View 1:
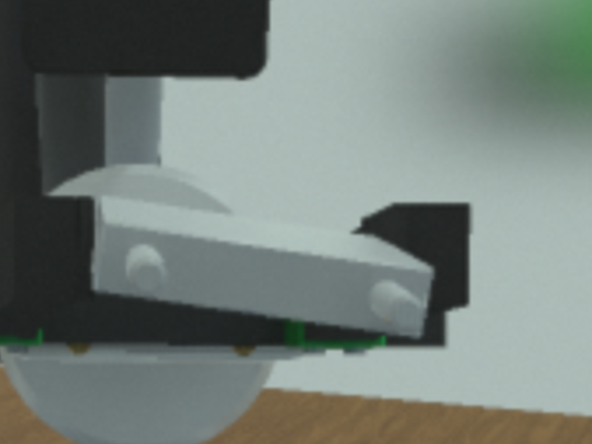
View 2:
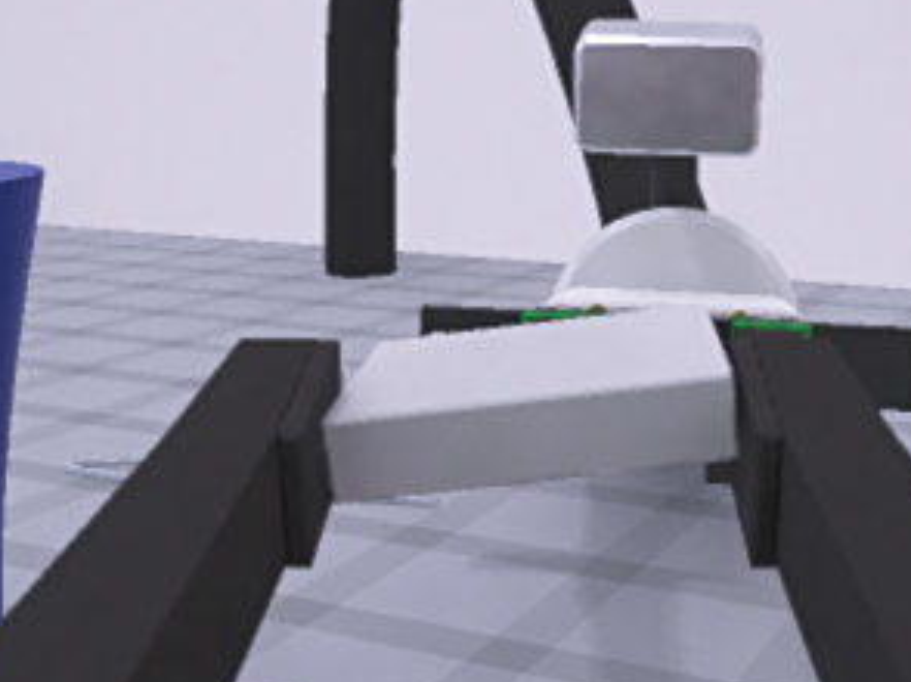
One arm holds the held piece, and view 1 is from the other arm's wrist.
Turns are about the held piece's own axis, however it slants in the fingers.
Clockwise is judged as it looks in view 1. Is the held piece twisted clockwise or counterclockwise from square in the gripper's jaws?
Clockwise
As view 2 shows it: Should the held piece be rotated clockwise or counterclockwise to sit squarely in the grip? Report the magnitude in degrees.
Clockwise, 7 degrees
